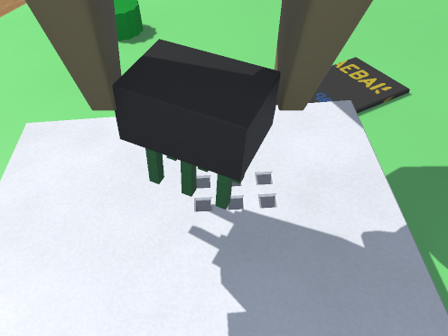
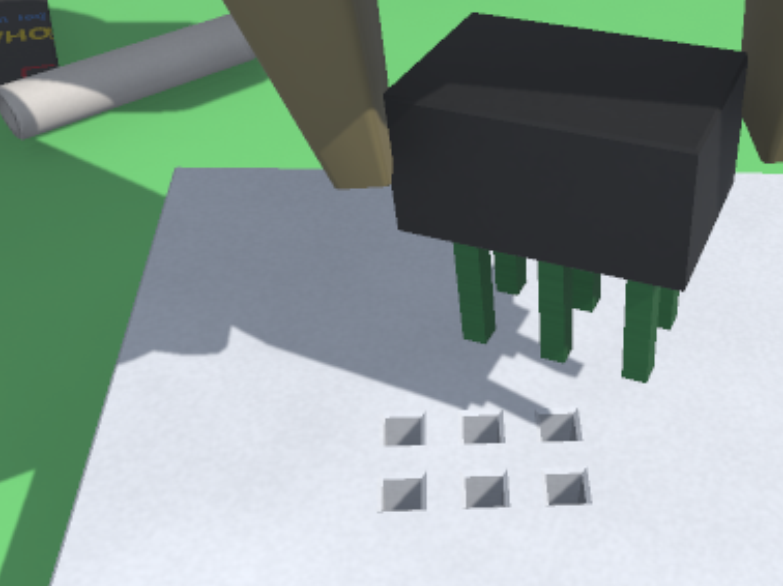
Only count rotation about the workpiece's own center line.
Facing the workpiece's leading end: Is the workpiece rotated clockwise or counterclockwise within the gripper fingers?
Counterclockwise
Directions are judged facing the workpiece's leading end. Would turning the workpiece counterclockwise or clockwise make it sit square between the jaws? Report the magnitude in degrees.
Clockwise, 26 degrees
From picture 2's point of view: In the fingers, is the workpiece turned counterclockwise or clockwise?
Clockwise
